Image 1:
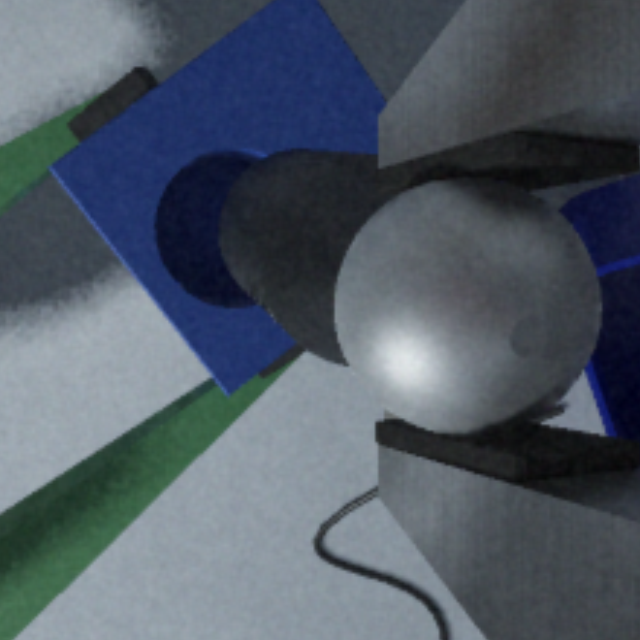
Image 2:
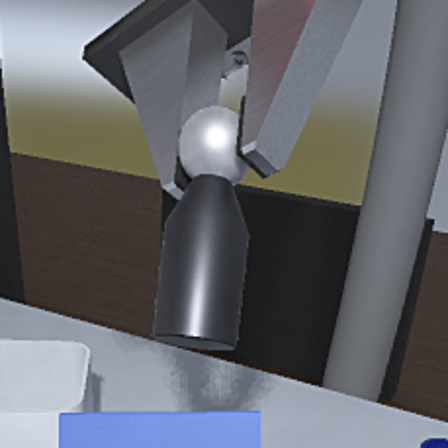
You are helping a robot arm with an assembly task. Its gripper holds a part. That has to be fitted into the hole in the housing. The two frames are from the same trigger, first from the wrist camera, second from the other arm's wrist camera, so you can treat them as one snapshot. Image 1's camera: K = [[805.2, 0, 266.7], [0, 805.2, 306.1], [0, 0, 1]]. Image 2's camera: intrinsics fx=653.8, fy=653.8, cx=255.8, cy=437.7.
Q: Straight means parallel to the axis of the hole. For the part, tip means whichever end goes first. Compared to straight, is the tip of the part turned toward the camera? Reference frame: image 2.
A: No
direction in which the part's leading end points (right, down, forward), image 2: [-0.12, 0.99, 0.01]
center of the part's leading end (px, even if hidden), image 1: (297, 230)
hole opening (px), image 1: (235, 228)
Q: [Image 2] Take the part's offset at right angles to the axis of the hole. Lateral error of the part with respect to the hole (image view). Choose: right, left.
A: Right
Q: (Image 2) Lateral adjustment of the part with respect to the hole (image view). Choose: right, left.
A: Left
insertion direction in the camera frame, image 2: [0.01, 1.00, 0.00]
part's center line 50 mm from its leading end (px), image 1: (479, 314)
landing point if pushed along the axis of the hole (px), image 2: (194, 415)
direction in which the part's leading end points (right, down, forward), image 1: [-0.22, -0.21, 0.95]
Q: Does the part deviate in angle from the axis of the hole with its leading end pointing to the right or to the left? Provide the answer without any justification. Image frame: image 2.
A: left
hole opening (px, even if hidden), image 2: (177, 414)
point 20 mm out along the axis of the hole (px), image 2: (177, 330)
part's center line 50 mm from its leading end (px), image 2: (217, 138)
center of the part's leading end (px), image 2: (194, 343)
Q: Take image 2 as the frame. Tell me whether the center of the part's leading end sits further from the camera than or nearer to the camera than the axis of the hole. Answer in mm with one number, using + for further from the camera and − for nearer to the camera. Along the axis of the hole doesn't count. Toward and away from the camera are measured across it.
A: 4.3
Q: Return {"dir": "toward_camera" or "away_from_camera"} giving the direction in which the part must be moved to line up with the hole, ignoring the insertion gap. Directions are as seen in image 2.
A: {"dir": "toward_camera"}
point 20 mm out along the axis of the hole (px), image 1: (254, 229)
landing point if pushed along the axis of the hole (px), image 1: (274, 229)
